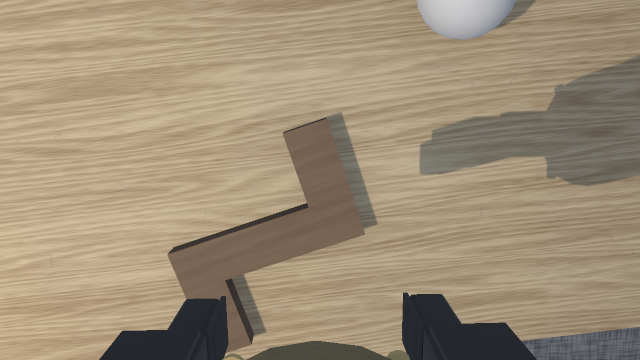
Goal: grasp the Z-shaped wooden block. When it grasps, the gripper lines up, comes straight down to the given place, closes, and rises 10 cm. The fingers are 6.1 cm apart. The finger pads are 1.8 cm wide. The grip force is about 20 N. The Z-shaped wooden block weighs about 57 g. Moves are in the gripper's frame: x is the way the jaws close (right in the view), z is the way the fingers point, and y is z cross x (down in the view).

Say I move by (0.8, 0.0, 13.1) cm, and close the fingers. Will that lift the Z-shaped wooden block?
No

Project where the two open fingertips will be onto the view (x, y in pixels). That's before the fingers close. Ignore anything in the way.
(278, 215) and (372, 213)

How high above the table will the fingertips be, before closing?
1.8 cm

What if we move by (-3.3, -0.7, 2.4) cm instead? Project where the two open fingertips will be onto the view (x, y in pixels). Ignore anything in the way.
(154, 275) and (308, 272)

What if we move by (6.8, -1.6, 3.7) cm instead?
(400, 237) and (542, 235)
